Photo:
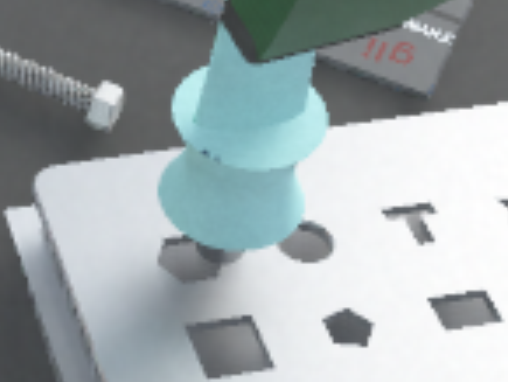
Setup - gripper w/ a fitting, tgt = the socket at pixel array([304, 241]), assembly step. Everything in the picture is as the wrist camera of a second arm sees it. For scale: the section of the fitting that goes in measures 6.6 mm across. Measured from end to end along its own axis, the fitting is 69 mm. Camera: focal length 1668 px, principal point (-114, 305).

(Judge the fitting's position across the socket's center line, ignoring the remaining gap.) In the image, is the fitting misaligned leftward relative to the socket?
Yes
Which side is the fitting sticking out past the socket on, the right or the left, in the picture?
left
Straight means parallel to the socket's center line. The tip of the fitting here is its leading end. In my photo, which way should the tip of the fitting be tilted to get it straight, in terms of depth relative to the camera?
Toward the camera
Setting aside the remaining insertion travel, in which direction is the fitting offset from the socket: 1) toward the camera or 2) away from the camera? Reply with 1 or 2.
1
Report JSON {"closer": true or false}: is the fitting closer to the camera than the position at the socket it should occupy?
{"closer": true}
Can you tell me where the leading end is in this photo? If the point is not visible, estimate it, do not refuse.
(219, 246)
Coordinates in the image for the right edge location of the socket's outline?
(331, 247)
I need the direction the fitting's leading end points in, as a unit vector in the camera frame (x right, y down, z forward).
[0.01, 0.63, 0.78]
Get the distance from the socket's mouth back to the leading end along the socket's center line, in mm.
0.7 mm
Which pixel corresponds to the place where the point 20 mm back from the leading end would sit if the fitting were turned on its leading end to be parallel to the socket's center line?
(245, 133)
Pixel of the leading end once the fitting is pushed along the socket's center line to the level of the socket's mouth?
(219, 250)
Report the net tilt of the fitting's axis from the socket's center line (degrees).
3°
